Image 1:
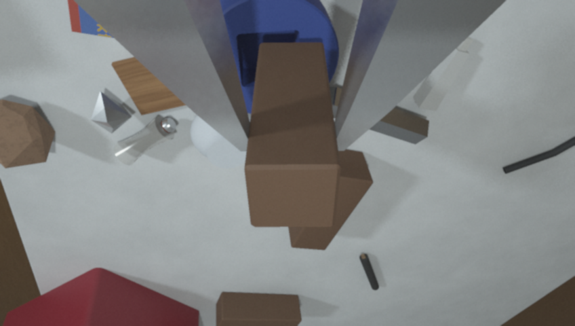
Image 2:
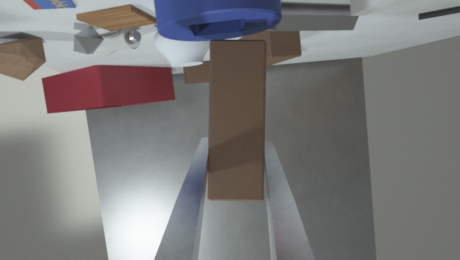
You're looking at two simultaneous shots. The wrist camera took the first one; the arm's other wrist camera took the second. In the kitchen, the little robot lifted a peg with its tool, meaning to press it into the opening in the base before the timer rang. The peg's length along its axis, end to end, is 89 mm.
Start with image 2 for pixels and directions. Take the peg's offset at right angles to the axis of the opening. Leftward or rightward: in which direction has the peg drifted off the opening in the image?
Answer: Rightward

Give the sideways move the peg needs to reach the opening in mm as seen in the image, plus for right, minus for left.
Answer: -10 mm

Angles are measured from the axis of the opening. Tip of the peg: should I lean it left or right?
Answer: Left.

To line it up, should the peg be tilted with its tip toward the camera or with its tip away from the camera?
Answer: Tilt it 4.4° with its tip toward the camera.

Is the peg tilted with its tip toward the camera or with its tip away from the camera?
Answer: It's tilted 4.4° with its tip away from the camera.
